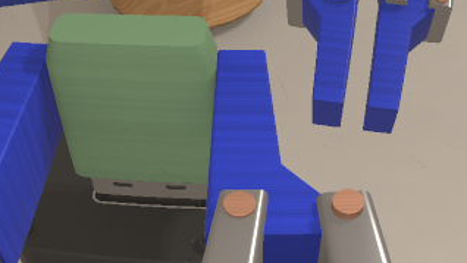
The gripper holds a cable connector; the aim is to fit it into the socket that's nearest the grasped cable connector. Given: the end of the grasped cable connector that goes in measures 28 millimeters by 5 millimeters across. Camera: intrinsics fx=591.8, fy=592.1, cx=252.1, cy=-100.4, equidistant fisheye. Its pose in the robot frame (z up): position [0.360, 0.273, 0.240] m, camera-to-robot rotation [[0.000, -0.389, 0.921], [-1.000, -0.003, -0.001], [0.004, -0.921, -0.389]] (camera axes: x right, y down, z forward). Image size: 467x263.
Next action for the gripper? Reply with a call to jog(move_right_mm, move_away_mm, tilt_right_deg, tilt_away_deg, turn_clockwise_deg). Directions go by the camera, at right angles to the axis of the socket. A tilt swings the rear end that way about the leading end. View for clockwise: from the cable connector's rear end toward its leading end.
jog(-0.1, 0.0, 0, 0, 0)
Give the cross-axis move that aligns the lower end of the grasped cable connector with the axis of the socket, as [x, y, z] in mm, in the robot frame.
[0.0, 0.1, 0.0]
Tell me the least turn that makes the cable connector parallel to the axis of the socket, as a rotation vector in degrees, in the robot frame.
[0, 0, 0]
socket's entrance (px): [153, 196]
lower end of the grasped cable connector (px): [152, 189]
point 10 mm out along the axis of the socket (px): [148, 169]
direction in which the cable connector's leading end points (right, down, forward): [0.00, 0.92, 0.40]
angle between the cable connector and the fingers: 90.0°
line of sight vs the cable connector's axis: 39.4°
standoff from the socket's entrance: 2.7 mm
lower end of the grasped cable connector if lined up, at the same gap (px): [152, 189]
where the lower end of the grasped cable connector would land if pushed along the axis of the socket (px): [153, 196]
